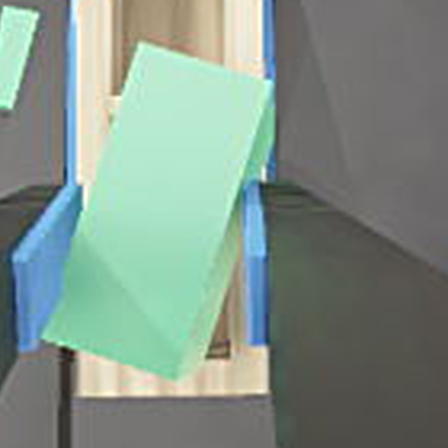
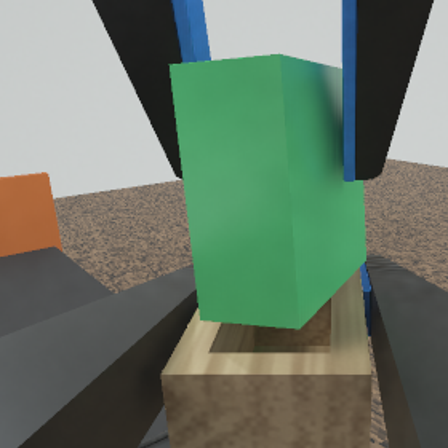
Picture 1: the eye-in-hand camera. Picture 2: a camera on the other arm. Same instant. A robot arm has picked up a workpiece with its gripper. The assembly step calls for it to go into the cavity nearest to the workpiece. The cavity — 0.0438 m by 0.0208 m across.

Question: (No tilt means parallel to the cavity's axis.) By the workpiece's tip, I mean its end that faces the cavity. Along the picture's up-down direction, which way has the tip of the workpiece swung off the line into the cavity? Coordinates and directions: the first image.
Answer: Downward
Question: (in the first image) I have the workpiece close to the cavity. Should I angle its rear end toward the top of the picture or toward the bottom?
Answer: Bottom
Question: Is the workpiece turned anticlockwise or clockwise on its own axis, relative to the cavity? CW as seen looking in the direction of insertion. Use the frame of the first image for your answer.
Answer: clockwise
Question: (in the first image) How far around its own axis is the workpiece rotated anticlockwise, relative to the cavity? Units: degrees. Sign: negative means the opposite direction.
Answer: -18.3
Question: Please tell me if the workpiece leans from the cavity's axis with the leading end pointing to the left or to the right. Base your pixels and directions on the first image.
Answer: right
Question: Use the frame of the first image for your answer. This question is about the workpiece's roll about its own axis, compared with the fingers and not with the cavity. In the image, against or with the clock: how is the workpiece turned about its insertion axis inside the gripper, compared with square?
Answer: with the clock
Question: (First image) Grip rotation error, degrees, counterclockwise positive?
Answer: -18.4°
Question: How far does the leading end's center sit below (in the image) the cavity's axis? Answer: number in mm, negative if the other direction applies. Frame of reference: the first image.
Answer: 0
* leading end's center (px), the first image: x=186, y=236
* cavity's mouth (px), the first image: x=169, y=236
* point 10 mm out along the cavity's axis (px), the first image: x=166, y=237
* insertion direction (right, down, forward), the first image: [0.00, 0.06, 1.00]
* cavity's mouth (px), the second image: x=281, y=297
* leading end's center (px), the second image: x=295, y=285
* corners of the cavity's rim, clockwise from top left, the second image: x=249, y=258, x=332, y=258, x=330, y=353, x=207, y=353
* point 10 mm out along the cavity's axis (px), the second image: x=280, y=252
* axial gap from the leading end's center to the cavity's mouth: 3 mm
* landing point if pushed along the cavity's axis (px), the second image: x=296, y=297
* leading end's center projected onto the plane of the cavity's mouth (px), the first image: x=186, y=236
